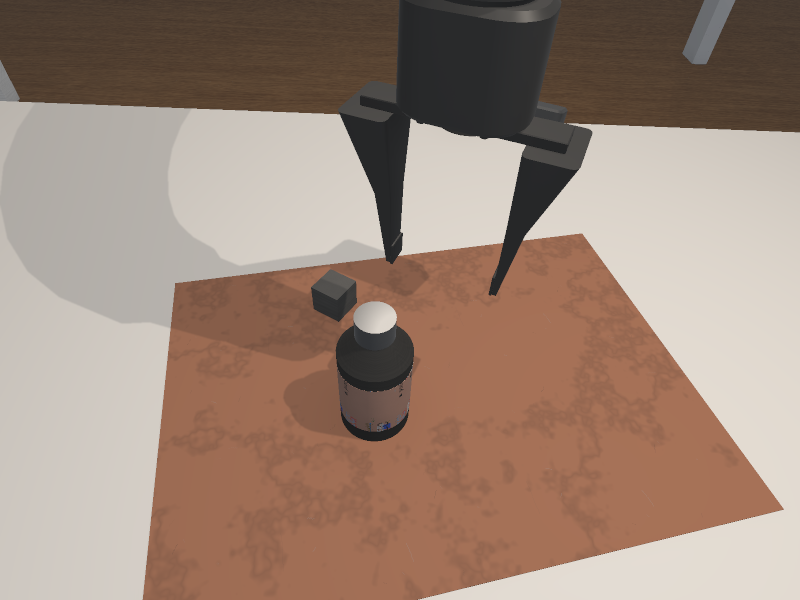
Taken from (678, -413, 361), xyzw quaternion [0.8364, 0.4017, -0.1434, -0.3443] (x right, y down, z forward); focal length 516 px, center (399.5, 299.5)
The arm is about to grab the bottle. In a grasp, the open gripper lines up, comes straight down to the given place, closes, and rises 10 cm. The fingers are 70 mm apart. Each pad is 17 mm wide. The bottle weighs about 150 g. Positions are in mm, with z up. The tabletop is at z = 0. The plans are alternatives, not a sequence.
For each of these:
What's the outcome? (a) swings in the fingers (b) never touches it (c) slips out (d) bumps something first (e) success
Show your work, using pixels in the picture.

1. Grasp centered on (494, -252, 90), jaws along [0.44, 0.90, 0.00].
Open fingertips: (346, 323) and (443, 308)
Their height above the table: 90 mm
Way in: clear.
The fingers overlap it by 23 mm from their tips.
They meet a corner or a slope.
That's too steep for friction to hold.
Answer: c

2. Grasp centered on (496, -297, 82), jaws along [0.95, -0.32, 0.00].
Open fingertips: (331, 318) and (361, 397)
Their height above the table: 82 mm
Way in: clear.
The fingers overlap it by 31 mm from their tips.
They meet a corner or a slope.
That's too steep for friction to hold.
Answer: c

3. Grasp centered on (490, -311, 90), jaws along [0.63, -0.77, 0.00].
Open fingertips: (306, 396) and (337, 313)
Their height above the table: 90 mm
Way in: clear.
Between the pads: nothing. They close 6 mm to the side of it.
Answer: b

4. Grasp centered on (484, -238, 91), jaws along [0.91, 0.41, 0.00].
Open fingertips: (359, 281) and (445, 314)
Their height above the table: 91 mm
Way in: clear.
Between the pads: nothing. They close 18 mm to the side of it.
Answer: b

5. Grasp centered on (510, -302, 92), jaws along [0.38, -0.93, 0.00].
Open fingertips: (320, 404) and (378, 327)
Their height above the table: 92 mm
Way in: a finger hits the bottle at (390, 311).
Answer: d
